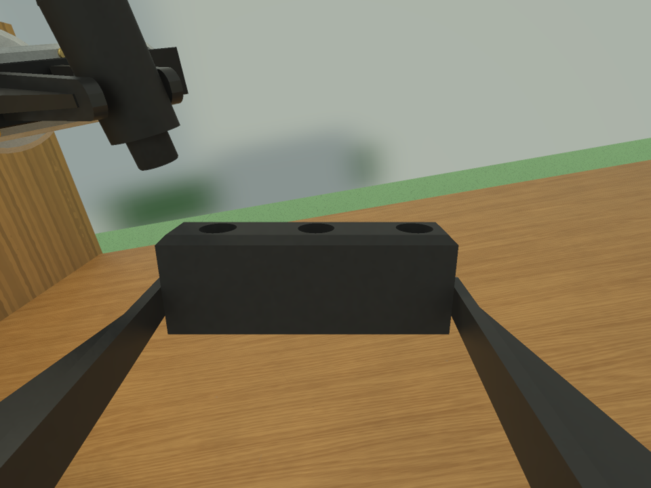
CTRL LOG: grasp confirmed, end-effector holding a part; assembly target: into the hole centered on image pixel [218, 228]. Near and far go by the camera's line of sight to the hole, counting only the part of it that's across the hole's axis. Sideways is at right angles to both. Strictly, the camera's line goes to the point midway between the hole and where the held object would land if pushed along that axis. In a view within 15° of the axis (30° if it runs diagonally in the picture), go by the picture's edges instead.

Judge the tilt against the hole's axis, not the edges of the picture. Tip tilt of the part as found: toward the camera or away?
As found, the tip is tilted 5.6° away from the camera.

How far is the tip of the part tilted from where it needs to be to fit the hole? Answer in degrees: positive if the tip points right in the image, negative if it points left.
+16.5°

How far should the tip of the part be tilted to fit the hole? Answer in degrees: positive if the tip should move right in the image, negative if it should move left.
-16.5°

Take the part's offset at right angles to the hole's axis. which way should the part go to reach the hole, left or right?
right

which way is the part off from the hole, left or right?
left

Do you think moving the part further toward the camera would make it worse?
Yes

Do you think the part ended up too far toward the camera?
Yes

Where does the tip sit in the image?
(159, 163)

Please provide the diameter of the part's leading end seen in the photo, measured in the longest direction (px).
40 px

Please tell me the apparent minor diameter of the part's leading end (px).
7 px

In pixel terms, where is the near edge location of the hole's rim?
(219, 232)

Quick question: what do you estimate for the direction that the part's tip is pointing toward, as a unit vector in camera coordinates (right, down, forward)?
[0.23, 0.85, 0.47]

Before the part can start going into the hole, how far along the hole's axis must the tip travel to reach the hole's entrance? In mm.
20.9 mm

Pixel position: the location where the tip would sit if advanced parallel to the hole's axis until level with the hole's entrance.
(169, 236)
